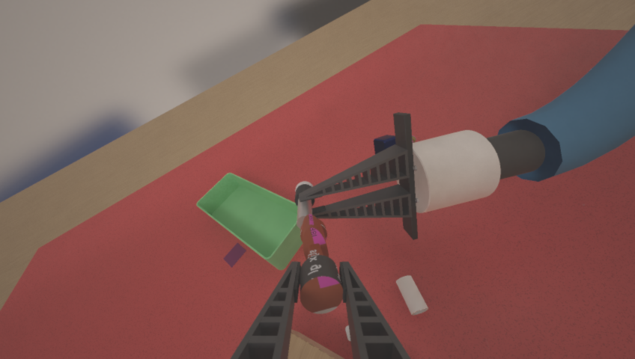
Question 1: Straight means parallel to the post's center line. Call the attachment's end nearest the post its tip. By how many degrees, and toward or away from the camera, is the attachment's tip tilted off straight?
8 degrees, away from the camera.

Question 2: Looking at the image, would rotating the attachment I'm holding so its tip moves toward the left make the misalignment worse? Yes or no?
Yes

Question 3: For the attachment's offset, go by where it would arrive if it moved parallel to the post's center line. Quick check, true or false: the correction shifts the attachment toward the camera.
True

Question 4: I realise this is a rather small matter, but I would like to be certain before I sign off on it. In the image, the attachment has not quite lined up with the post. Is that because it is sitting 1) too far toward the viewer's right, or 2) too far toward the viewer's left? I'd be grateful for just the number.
1

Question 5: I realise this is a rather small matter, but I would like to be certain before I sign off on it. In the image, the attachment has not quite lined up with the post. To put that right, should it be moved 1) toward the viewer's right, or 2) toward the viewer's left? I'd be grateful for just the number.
2
